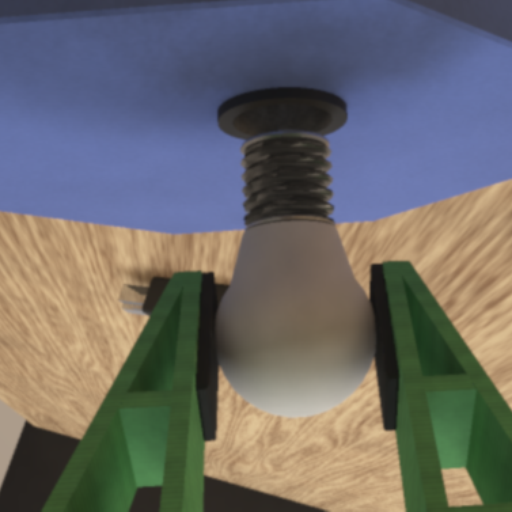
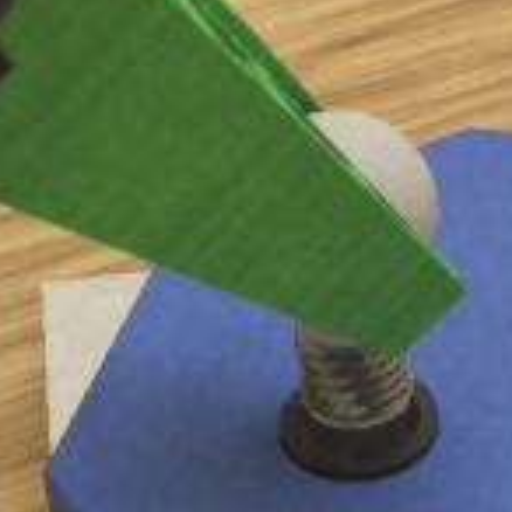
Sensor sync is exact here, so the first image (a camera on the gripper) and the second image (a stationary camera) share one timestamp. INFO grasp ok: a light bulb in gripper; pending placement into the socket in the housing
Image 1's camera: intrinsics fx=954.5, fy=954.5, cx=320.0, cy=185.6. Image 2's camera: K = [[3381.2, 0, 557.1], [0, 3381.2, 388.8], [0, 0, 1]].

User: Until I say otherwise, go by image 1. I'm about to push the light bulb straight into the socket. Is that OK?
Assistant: Yes. It's lined up and straight, so slide it straight in.
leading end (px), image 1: [285, 143]
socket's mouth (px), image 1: [282, 121]
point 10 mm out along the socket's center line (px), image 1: [286, 195]
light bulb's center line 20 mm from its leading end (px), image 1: [293, 294]
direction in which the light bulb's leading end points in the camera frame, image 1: [-0.06, -0.96, 0.28]
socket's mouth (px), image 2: [358, 418]
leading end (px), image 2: [357, 395]
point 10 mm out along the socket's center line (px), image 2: [351, 346]
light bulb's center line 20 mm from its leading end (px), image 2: [342, 247]
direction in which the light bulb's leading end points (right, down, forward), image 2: [0.04, 0.75, 0.66]
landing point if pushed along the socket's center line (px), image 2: [359, 416]
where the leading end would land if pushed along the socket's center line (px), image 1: [284, 122]
